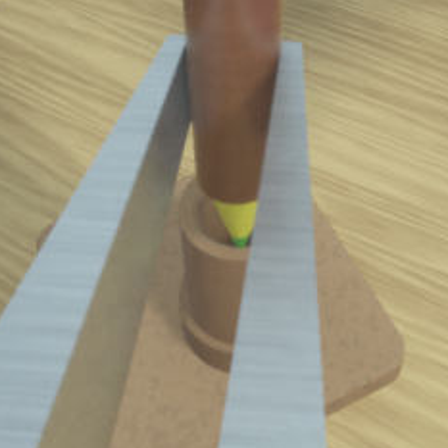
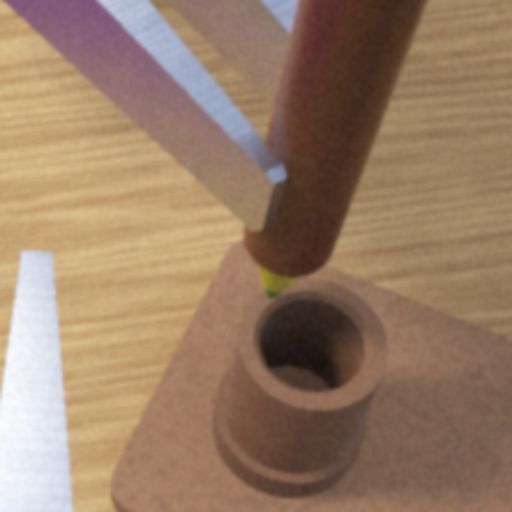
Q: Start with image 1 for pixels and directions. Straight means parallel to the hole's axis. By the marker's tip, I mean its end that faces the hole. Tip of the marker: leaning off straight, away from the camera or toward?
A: Toward

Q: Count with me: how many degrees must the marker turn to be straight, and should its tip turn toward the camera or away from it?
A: 2.0 degrees, away from the camera.

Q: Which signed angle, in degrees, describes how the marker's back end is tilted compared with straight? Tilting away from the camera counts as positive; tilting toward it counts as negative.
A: +2.0°

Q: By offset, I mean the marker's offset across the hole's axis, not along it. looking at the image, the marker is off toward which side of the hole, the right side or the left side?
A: the left side

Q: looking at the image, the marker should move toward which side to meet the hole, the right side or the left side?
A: the right side

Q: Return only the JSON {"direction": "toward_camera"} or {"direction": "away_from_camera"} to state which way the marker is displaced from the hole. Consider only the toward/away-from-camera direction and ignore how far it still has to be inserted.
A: {"direction": "toward_camera"}
